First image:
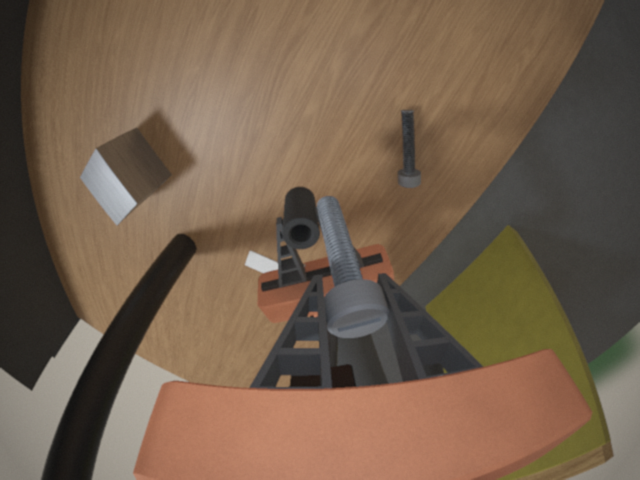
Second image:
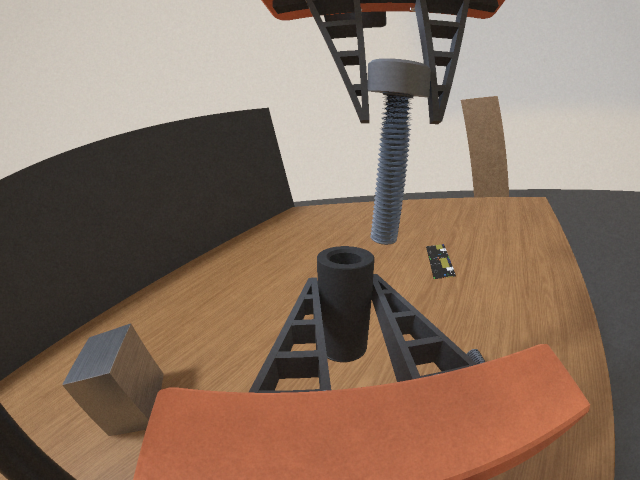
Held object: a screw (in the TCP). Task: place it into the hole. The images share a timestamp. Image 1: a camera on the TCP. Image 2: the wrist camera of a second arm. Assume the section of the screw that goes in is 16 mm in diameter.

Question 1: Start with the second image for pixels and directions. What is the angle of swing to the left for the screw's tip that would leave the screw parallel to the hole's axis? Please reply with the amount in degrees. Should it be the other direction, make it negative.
-3

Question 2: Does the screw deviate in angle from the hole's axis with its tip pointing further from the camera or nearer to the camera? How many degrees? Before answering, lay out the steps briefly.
If it were straight, the screw would be seen about 71° from end-on
It's seen about 62° from end-on
Its rear end leans 71 - 62 = 9° nearer to the camera, so its tip points further from the camera
Answer: Further, 9°

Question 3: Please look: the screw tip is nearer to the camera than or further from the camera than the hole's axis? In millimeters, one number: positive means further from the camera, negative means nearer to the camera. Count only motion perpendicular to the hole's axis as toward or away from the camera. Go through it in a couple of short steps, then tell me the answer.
The second image: tip at (383, 238), hole at (345, 256)
The first image: tip at (327, 204), hole at (301, 234)
Let g be the gap along the axis, d the offset away from the second image's camera, and s the offset to the right in the second image
s ≈ 19.7 mm
In the second image it looks 10.4 mm out along the axis: 0.92 g + 0.39 d - 0.03 s = 10.4
In the first image it looks -20.5 mm out along the axis: 0.55 g - 0.84 d - 0.01 s = -20.5
Solving: g = 1.3 mm, d = 25.0 mm
Answer: +25.0
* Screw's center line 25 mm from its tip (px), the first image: (333, 227)
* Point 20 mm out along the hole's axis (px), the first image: (301, 250)
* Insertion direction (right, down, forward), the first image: [-0.08, -0.56, 0.82]
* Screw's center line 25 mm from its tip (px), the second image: (388, 197)
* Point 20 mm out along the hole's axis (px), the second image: (346, 216)
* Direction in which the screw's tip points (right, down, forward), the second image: [-0.02, 0.87, 0.48]
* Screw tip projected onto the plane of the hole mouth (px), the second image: (383, 240)
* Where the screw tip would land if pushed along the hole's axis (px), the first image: (327, 203)
